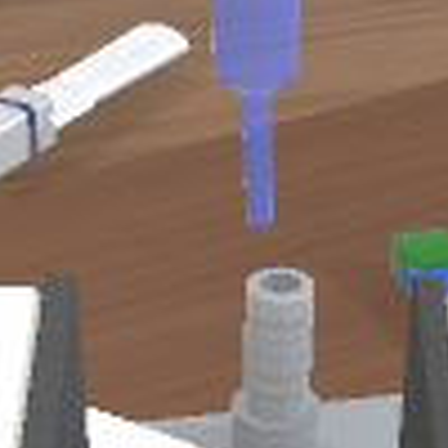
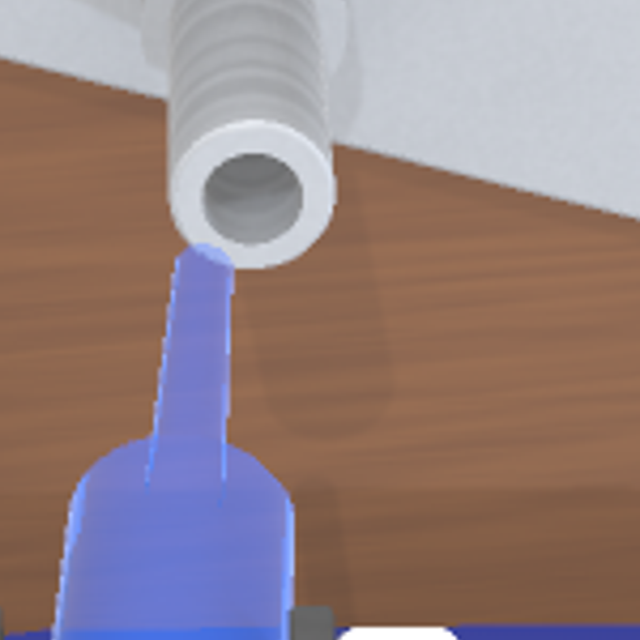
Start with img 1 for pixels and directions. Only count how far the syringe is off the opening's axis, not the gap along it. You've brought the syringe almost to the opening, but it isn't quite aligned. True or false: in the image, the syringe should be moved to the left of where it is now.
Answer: False
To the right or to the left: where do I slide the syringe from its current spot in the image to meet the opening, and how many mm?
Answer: To the right, 4 mm
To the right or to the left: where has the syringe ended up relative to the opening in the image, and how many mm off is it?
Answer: To the left, 4 mm
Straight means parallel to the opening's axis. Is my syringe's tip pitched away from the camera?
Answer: Yes.
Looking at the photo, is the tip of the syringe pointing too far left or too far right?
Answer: It's pointing too far right.
